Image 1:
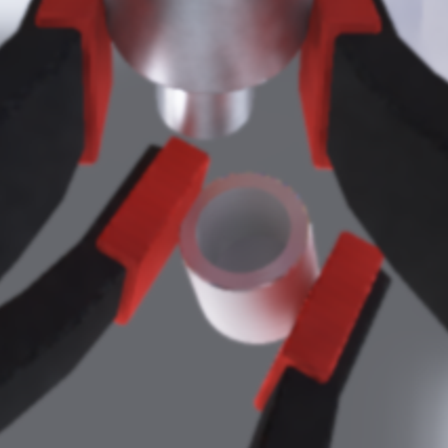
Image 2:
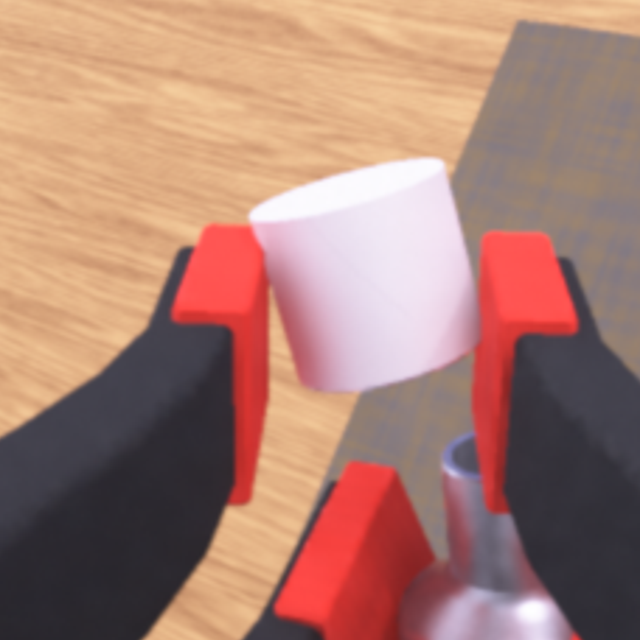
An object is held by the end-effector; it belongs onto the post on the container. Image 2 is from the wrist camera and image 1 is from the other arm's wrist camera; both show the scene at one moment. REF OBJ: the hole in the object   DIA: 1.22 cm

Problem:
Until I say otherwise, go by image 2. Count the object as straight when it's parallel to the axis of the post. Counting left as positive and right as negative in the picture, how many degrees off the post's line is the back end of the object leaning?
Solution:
10°
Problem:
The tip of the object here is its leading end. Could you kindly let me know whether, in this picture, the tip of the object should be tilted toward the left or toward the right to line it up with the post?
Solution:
The tip should be tilted toward the left.
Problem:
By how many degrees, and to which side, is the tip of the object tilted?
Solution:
10° to the right
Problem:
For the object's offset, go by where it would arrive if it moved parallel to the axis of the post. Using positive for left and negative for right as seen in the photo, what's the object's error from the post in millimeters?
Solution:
+9 mm
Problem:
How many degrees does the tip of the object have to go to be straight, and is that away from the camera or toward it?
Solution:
5°, away from the camera
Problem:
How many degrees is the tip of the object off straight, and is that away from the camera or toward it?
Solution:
5°, toward the camera
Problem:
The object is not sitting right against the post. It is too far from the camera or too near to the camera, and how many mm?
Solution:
Too near to the camera, by 7 mm.
